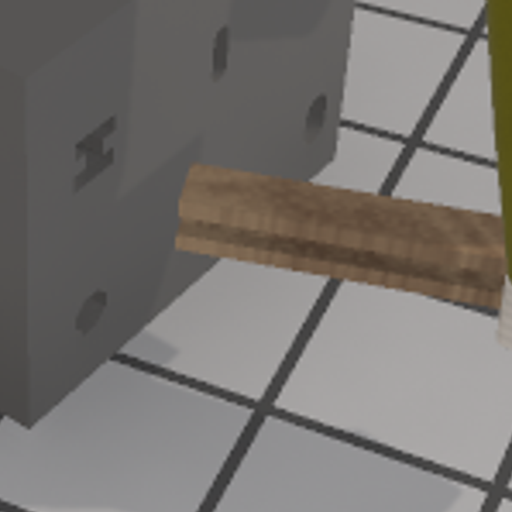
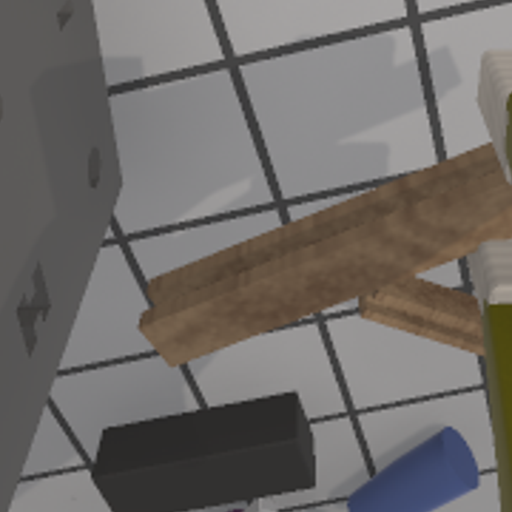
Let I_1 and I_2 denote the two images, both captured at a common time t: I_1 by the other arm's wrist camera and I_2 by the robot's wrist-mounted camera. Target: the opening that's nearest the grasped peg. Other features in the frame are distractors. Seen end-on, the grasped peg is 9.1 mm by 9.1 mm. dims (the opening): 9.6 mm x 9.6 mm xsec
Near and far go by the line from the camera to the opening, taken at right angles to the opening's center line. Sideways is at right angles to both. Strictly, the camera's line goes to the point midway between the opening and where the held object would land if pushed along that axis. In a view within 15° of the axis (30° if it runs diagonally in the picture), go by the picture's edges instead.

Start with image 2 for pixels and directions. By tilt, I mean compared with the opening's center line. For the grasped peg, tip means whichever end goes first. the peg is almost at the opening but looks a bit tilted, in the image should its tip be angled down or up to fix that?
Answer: its tip should be angled up.

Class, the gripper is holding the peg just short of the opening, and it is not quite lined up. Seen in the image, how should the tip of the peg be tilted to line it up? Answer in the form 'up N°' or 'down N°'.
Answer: up 17°

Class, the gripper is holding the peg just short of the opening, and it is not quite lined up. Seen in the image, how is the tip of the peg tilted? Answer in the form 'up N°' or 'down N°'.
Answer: down 17°

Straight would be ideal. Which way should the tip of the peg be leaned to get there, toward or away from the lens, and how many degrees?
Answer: Toward the lens, 18°

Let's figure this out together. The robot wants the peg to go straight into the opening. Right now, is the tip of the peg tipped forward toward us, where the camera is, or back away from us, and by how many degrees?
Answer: Back away from us, 18 degrees.

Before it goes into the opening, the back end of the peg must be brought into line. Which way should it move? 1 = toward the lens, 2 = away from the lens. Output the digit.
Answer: 2

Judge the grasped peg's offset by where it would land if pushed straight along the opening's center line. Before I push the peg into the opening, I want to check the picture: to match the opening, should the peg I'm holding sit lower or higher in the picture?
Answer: higher
